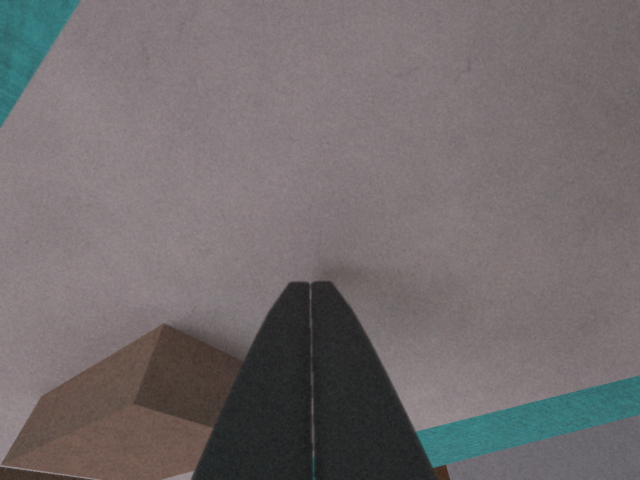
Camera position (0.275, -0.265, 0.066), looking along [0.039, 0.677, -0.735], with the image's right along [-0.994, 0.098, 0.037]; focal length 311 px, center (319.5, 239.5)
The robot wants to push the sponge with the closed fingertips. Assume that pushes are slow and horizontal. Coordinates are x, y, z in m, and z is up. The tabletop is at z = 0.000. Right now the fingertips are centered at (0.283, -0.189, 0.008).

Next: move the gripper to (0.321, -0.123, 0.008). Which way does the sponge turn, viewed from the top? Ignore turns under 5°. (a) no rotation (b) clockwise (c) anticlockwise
b
